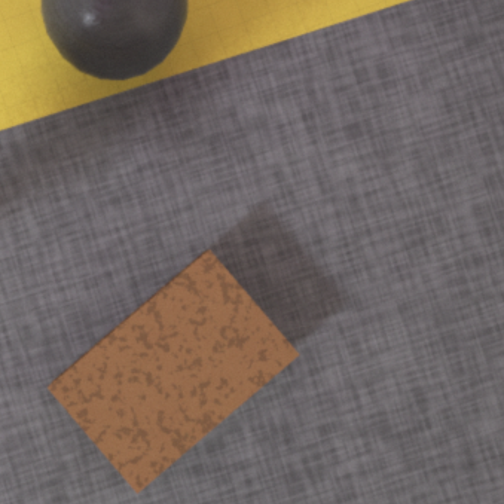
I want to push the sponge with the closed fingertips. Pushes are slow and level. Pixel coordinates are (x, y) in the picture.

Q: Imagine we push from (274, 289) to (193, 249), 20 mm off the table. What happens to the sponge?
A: It slides, and turns counterclockwise by about 10° (seen from above).
